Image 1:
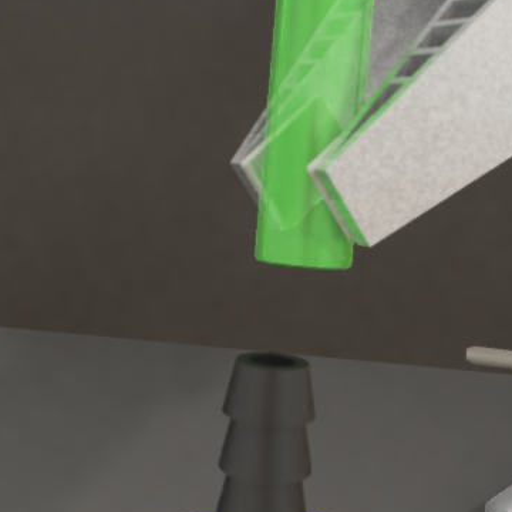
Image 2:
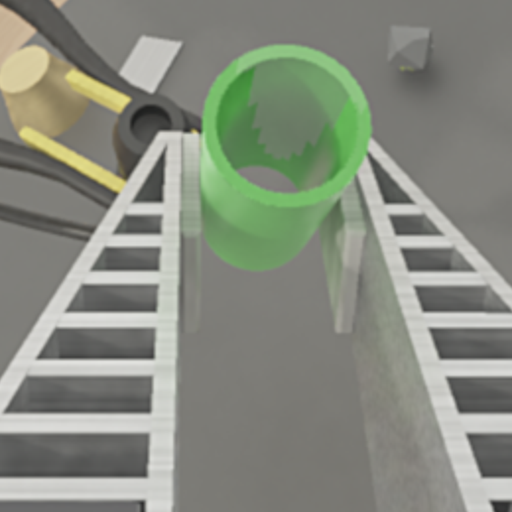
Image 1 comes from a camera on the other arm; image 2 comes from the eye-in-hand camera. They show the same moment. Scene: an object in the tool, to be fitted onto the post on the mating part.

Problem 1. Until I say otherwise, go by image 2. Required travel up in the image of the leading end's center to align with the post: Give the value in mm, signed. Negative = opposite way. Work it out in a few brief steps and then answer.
Leading end at [256, 213], post at [150, 124]
Gap along the axis ≈ 10.8 mm
Pushed straight on, it lands at [251, 228]
Its miss has a component of 103.8 px down in the image
Scale that way ≈ 6.73 px/mm
Offset = 103.8 / 6.73 = 15.4 mm
Final answer: 15.4
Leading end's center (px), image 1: [302, 262]
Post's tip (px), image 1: [272, 360]
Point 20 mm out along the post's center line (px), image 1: [283, 209]
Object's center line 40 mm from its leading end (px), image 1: [324, 8]
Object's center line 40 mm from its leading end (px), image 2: [283, 135]
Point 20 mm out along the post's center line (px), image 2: [144, 80]
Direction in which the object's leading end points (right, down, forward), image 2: [-0.01, 0.28, 0.96]
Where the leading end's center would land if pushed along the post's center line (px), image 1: [297, 331]
